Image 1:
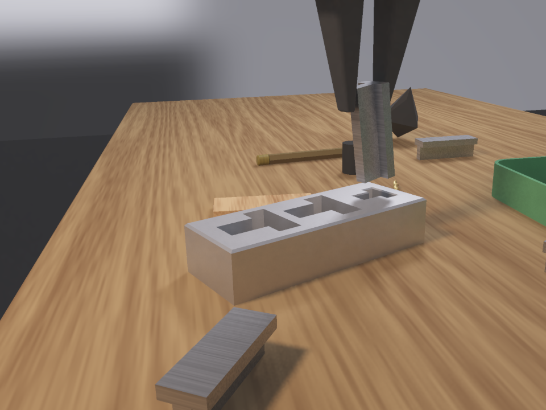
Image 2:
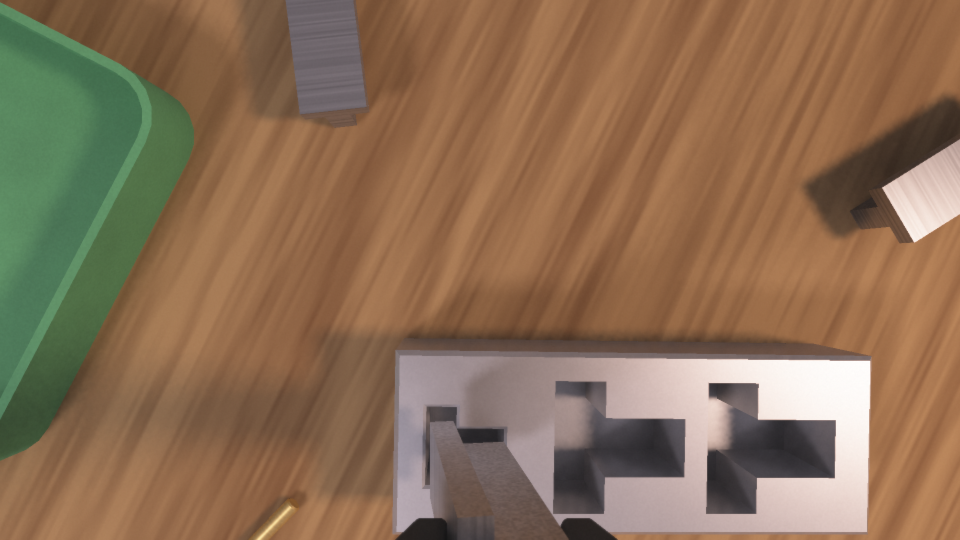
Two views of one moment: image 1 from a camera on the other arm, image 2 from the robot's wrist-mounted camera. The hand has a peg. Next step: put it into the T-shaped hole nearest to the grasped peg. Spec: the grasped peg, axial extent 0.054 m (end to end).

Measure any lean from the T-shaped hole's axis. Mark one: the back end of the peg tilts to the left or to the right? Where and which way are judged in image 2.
right
